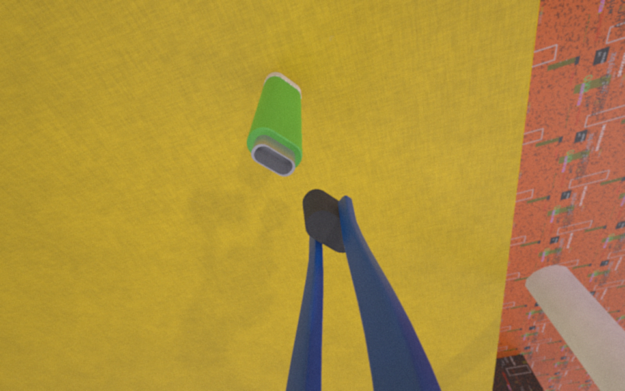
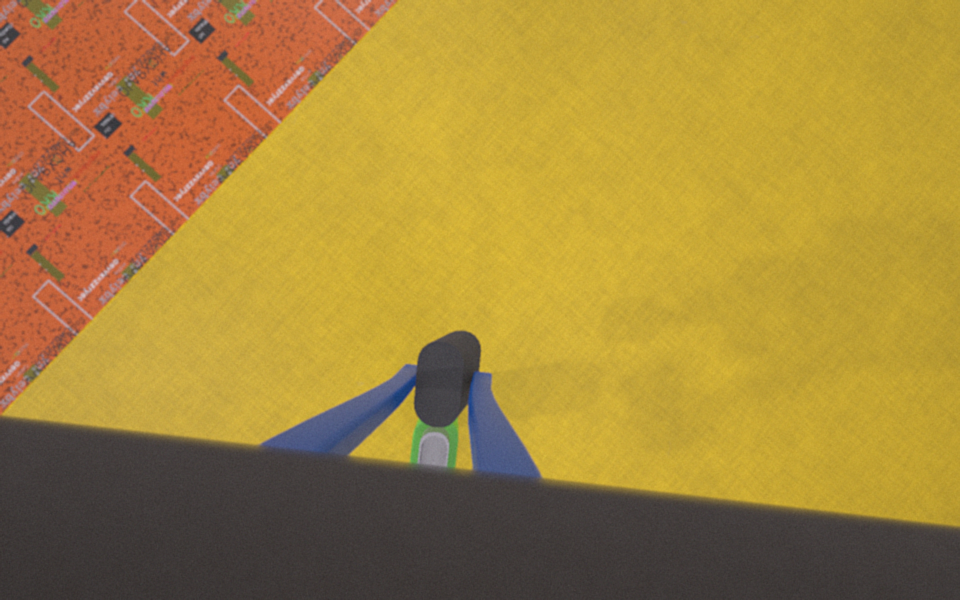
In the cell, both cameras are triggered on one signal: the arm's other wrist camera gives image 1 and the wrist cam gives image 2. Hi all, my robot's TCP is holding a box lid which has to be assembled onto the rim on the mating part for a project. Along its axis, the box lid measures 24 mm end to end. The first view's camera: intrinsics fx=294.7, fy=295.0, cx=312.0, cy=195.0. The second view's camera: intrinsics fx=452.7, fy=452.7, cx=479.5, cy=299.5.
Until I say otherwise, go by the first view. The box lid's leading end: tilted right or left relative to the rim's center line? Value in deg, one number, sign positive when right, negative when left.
-2
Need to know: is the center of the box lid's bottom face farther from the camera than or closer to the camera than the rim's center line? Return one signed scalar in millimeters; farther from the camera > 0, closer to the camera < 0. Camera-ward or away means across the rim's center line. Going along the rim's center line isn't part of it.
23.5
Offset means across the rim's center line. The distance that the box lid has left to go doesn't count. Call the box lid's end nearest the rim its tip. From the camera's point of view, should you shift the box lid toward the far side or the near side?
The near side
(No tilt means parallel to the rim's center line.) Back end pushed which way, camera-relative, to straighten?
Away from the camera.
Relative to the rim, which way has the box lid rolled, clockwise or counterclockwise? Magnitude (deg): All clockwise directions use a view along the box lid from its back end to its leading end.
0°
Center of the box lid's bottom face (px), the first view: x=325, y=207
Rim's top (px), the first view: x=273, y=160
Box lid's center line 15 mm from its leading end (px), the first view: x=329, y=221
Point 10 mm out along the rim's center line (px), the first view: x=271, y=173
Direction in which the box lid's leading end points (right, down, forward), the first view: [-0.08, -0.37, 0.93]
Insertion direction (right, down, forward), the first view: [-0.04, -0.60, 0.80]
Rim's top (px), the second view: x=432, y=463
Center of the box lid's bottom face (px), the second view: x=460, y=366
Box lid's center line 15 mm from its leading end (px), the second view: x=447, y=376
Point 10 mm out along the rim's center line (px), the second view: x=430, y=474
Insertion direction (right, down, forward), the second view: [-0.05, 0.04, 1.00]
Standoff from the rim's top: 3.8 mm
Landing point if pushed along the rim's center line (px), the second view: x=459, y=365
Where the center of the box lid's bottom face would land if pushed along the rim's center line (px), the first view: x=324, y=202
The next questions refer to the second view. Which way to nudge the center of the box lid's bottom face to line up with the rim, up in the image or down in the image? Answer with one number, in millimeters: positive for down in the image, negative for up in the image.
31.9
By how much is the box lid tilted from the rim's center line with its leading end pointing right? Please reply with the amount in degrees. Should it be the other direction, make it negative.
14
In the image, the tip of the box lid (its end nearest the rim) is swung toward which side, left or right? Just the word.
right
